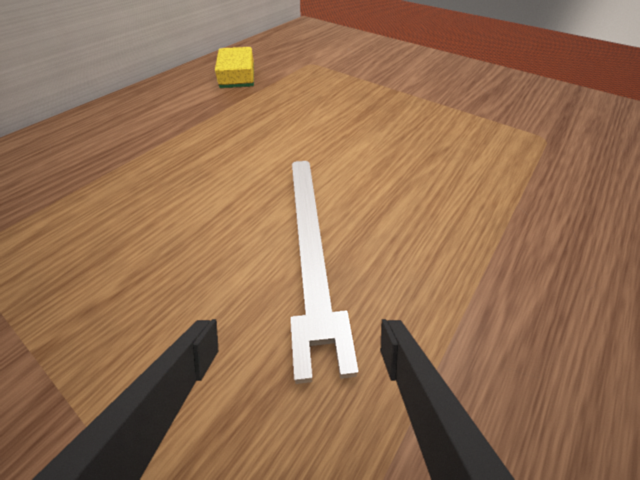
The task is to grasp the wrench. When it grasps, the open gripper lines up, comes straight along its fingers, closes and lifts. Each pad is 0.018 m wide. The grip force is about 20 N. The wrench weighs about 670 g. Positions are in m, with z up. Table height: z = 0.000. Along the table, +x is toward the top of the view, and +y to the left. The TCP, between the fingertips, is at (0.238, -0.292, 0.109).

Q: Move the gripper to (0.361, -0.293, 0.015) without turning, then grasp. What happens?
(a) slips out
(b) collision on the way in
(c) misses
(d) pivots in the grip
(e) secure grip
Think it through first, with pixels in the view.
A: Open fingertips: (269, 251) and (351, 251)
Their height above the table: 0.015 m
Way in: clear.
The fingers overlap it by 0.007 m from their tips.
Width at the pads: 0.023 m
Once gripped, the pads press on it about 10° from head-on.
Weight: about 670 g
Center of mass: (311, 253)
The pads can hold that.
Answer: e

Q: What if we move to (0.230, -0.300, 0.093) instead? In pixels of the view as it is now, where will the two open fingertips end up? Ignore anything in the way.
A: (237, 362) and (393, 361)

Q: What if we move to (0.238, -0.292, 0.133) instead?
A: (204, 314) and (388, 314)

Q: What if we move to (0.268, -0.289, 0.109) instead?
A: (223, 284) and (368, 284)

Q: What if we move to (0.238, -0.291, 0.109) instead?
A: (216, 335) and (378, 335)
